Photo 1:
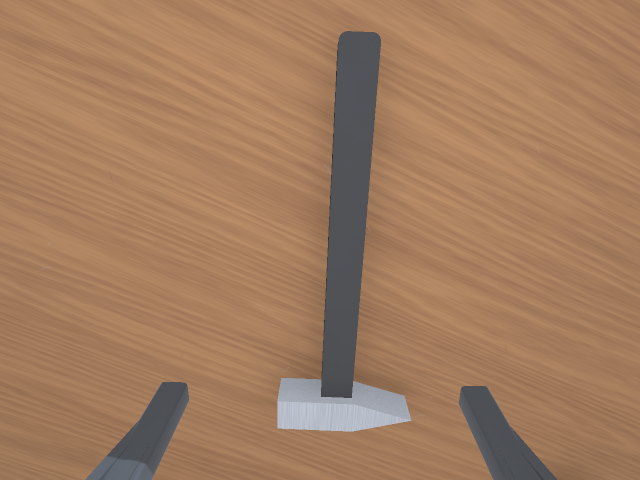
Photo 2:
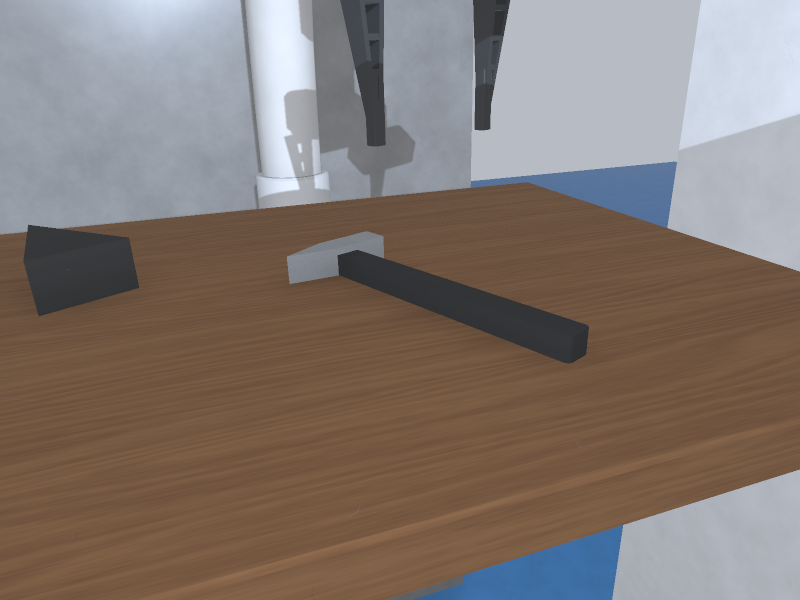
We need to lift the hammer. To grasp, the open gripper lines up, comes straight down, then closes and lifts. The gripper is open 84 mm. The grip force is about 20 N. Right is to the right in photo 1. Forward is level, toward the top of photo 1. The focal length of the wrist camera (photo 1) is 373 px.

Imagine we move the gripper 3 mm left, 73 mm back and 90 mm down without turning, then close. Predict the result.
It's held firmly, and lifts cleanly.
